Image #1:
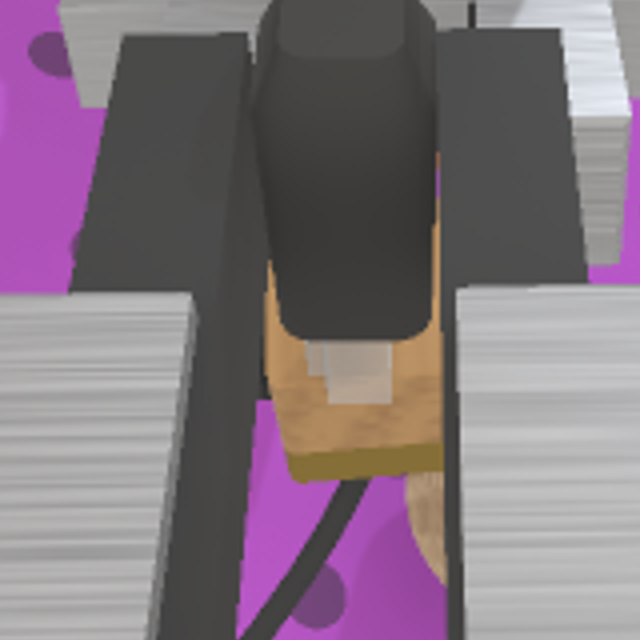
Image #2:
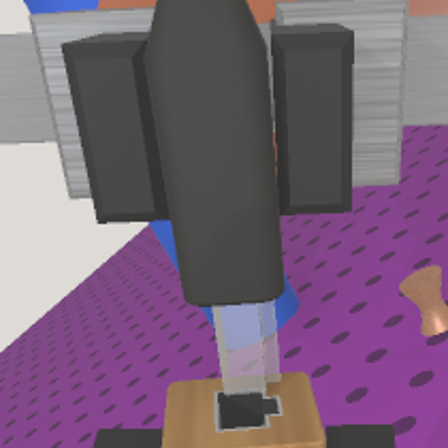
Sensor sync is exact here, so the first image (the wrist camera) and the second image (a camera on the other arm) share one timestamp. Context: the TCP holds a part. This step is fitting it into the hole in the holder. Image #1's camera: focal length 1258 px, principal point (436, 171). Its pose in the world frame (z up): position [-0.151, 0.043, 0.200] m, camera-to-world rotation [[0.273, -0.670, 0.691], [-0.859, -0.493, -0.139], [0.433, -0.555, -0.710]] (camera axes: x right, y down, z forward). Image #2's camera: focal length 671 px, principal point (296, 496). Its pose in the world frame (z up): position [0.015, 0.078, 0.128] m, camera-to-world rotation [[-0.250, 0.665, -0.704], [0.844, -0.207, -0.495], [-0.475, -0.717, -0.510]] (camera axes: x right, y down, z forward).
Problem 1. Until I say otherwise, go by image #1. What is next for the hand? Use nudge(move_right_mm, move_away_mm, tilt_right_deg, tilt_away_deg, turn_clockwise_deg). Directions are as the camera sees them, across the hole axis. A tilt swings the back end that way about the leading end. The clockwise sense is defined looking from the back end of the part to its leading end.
nudge(1.6, 9.4, -2, -1, -4)
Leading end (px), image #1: (361, 356)
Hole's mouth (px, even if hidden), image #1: (369, 285)
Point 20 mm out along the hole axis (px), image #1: (359, 174)
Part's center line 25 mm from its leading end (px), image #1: (353, 214)
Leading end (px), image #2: (246, 378)
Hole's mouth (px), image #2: (241, 408)
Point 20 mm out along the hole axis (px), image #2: (228, 277)
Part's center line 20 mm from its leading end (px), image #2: (231, 253)
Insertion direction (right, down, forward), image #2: [0.04, 0.81, 0.58]
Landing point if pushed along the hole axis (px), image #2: (246, 381)
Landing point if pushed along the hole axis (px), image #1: (361, 359)
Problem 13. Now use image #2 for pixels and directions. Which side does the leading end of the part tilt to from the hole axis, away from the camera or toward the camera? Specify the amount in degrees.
1° away
